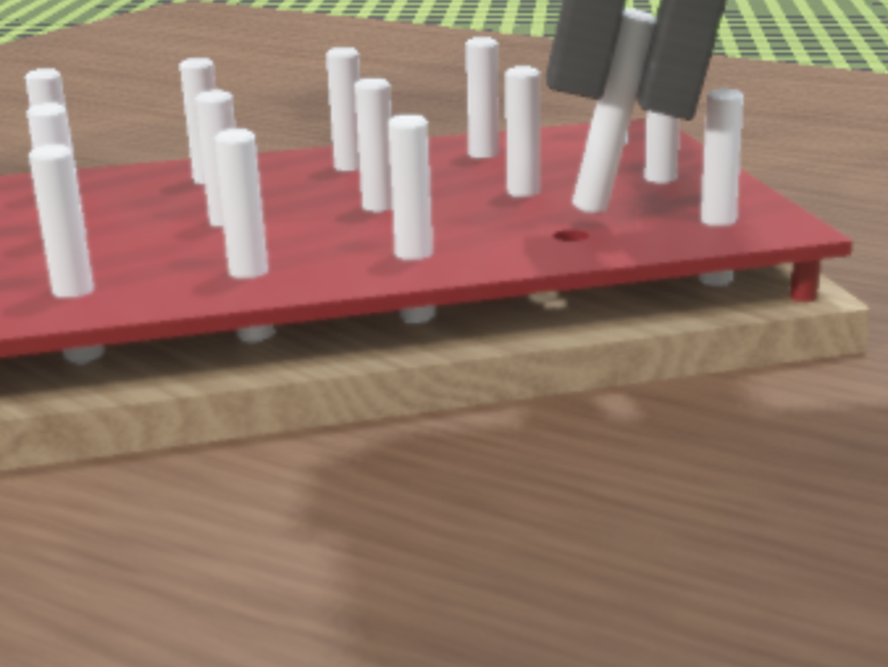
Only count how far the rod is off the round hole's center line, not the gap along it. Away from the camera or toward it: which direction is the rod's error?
Away from the camera.

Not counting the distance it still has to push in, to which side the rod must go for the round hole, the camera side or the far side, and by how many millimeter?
To the camera side, 6.6 mm.

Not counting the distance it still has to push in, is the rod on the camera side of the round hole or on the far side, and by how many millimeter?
On the far side, 6.6 mm.

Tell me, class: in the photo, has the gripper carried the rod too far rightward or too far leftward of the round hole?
It has carried it too far rightward.

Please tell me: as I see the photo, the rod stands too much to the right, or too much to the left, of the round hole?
Too much to the right

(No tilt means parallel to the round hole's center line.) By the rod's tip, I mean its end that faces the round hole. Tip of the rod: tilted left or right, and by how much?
Left by 13.4°

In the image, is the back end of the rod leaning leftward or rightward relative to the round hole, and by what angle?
Rightward, 13.4°

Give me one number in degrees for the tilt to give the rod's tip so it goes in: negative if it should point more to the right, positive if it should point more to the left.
-13.4°
